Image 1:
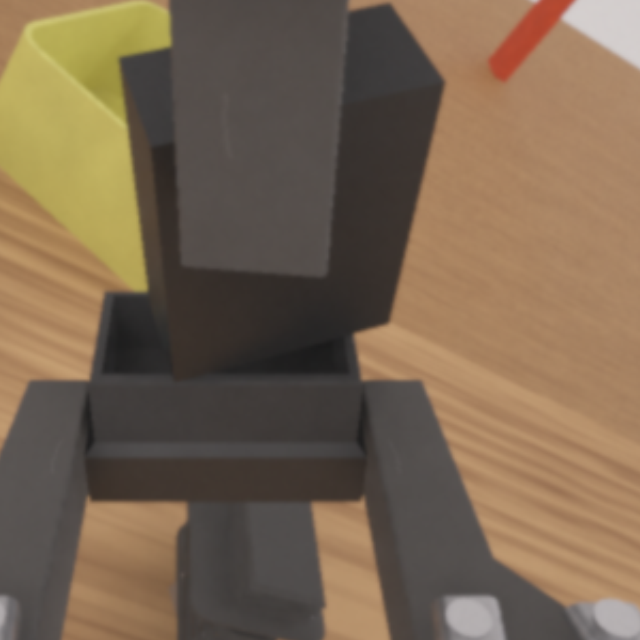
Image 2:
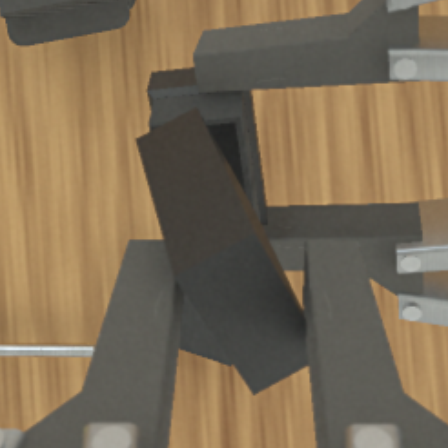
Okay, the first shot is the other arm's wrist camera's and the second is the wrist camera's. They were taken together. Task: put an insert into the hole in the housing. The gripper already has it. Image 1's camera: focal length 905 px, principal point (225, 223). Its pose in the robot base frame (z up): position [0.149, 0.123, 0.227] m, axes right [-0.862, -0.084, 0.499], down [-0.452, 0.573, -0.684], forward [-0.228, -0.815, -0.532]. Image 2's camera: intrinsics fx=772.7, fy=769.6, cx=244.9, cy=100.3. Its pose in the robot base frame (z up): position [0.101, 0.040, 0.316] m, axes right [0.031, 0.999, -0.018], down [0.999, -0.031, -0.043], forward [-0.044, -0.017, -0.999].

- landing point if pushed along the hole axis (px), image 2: (199, 170)
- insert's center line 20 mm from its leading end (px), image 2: (220, 233)
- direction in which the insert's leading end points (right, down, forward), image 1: [0.01, 0.64, 0.77]
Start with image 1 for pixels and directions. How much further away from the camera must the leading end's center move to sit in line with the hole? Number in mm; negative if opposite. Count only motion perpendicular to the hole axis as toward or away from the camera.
-1
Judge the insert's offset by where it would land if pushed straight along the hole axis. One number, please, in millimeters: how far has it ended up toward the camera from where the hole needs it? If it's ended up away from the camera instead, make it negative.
-1 mm
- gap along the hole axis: 3 mm
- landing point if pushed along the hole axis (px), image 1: (267, 329)
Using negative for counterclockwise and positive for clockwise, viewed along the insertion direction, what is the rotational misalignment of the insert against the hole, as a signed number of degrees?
-17°
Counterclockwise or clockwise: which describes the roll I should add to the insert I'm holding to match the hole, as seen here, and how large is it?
Clockwise, 17°.
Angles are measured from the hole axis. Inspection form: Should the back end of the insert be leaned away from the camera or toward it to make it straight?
The back end should be leaned 15° away from the camera.
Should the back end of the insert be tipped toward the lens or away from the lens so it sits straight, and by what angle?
Away from the lens, 15°
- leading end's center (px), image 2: (198, 178)
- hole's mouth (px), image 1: (225, 333)
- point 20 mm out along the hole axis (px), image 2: (202, 251)
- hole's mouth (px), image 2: (207, 192)
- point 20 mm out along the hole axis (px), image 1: (225, 215)
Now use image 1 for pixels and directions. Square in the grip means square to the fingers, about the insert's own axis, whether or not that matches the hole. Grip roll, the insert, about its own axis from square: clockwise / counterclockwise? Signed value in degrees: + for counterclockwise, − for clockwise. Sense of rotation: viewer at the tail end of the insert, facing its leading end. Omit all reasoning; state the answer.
24
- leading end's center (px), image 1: (267, 312)
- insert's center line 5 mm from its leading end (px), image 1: (268, 291)
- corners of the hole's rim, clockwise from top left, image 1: (113, 295), (337, 295), (350, 374), (101, 374)
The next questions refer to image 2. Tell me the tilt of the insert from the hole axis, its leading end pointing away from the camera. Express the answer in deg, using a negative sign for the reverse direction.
3
